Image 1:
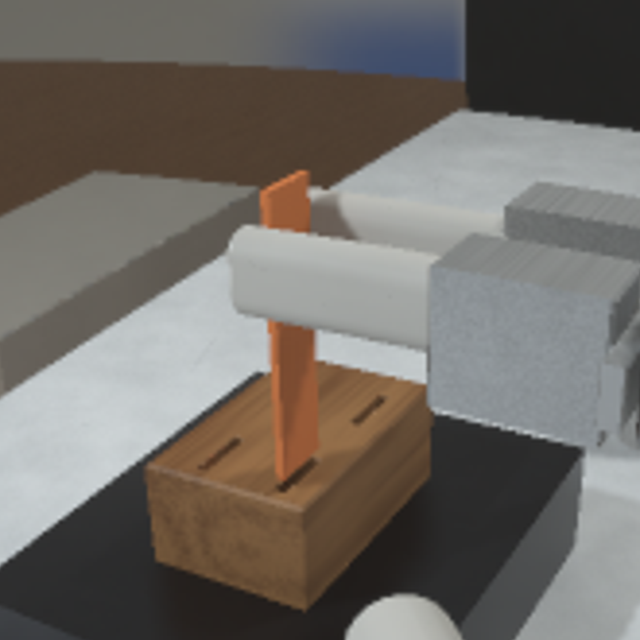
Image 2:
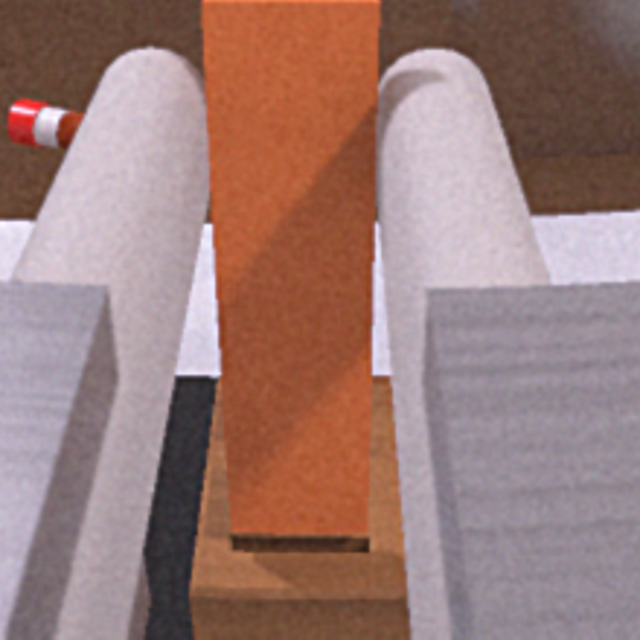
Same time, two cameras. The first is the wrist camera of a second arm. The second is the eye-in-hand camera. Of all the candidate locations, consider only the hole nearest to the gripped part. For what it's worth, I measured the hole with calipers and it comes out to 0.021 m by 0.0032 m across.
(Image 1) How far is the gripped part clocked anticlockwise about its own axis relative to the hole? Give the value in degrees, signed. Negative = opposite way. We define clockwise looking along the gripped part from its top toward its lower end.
0
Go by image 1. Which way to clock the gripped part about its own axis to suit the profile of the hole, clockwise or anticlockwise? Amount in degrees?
0°
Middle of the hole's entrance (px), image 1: (298, 474)
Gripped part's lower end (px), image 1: (298, 463)
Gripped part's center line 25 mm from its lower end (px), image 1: (295, 387)
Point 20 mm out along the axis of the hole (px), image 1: (296, 413)
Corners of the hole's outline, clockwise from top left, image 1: (275, 489), (312, 456), (321, 459), (285, 492)
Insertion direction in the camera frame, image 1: [0.09, 0.85, 0.52]
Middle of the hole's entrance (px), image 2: (300, 543)
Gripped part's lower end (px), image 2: (299, 528)
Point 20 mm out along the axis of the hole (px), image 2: (298, 450)
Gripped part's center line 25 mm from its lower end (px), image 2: (297, 406)
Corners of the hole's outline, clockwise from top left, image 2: (231, 535), (368, 536), (369, 551), (230, 549)
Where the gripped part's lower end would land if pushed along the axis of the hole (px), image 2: (299, 543)
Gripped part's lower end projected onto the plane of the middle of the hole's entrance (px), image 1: (298, 474)
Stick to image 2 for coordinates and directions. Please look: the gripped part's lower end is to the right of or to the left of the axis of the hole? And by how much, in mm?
0 mm
